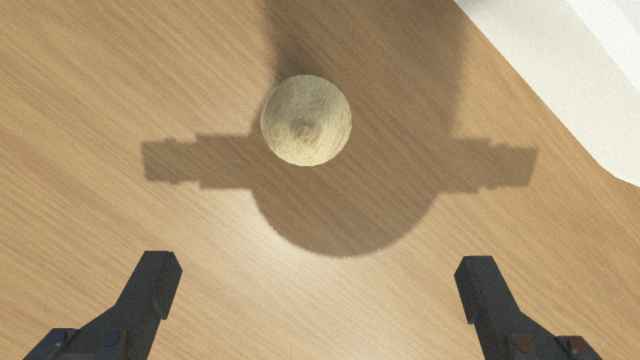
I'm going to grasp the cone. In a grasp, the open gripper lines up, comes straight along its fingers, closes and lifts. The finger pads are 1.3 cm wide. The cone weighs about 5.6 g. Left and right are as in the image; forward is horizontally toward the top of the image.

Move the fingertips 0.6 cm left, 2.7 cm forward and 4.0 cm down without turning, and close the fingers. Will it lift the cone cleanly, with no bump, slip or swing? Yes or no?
No

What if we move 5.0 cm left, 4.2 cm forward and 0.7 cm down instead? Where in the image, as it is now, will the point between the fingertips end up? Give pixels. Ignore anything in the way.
[168, 142]
